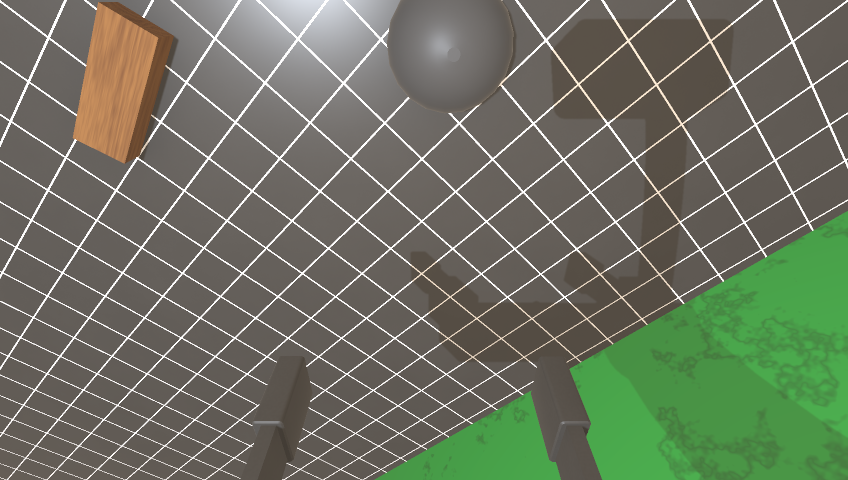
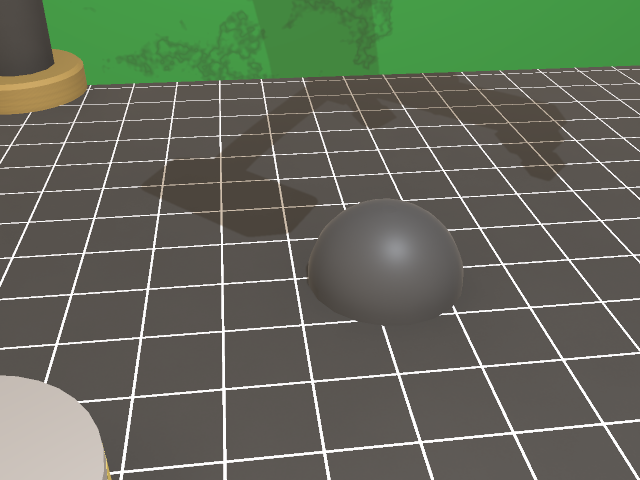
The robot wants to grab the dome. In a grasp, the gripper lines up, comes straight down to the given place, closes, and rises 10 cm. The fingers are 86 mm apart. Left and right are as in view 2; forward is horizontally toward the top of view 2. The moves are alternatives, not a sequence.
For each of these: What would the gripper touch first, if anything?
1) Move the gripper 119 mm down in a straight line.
Nothing
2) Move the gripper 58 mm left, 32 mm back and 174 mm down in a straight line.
The table
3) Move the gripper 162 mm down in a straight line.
The table
